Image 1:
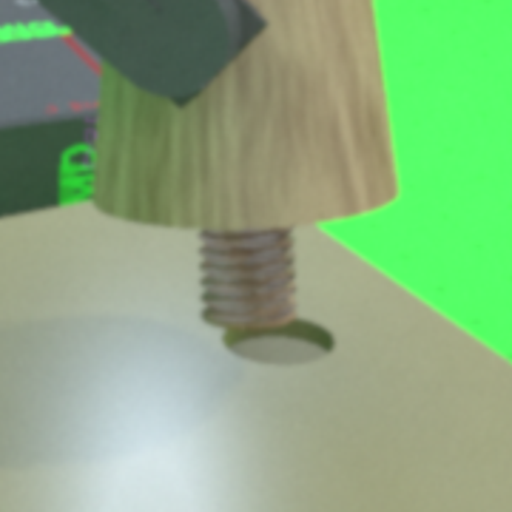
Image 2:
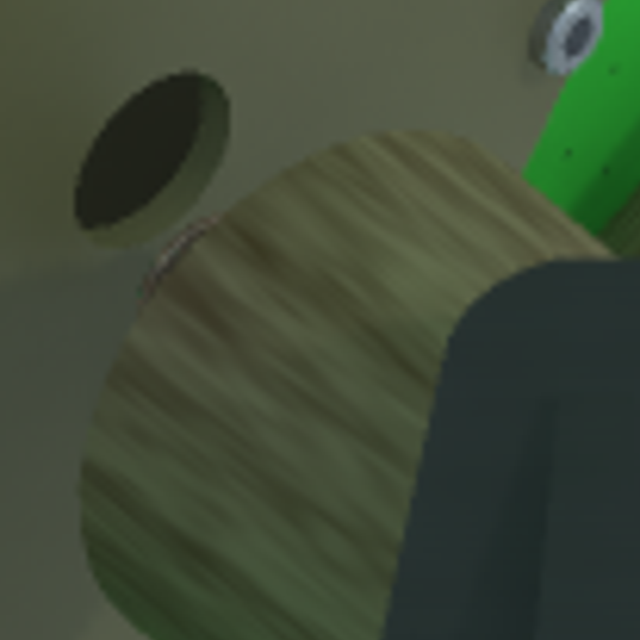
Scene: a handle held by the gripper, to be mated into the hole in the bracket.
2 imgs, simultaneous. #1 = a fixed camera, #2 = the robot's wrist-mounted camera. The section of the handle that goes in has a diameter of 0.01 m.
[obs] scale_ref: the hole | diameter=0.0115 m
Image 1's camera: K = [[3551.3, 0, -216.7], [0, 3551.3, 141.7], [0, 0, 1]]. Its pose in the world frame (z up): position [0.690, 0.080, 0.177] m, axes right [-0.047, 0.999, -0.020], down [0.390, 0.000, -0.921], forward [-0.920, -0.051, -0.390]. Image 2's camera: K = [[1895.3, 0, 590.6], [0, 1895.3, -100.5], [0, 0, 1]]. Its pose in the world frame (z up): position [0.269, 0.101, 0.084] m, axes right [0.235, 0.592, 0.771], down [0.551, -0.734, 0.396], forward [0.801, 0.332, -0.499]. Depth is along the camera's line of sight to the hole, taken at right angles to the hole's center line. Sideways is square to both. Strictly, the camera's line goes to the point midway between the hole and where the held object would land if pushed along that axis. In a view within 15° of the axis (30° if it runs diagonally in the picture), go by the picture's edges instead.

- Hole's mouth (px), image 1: [278, 340]
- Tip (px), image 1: [249, 318]
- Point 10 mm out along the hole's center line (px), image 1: [281, 251]
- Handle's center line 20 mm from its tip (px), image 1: [242, 124]
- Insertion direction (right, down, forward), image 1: [0.02, 0.92, 0.39]
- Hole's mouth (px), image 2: [155, 161]
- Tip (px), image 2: [206, 285]
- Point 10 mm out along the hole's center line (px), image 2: [273, 244]
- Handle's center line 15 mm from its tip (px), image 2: [360, 412]
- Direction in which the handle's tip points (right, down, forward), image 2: [-0.68, -0.31, 0.66]
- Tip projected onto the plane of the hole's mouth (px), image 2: [151, 244]
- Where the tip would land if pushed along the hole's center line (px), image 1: [247, 361]

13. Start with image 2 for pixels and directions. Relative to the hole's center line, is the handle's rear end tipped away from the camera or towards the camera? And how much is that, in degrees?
Towards, 12°

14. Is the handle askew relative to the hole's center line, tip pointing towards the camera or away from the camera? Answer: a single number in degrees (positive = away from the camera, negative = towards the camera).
12

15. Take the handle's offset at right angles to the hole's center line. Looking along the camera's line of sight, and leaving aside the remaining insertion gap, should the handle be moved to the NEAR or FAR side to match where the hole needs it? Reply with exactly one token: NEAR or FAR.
NEAR
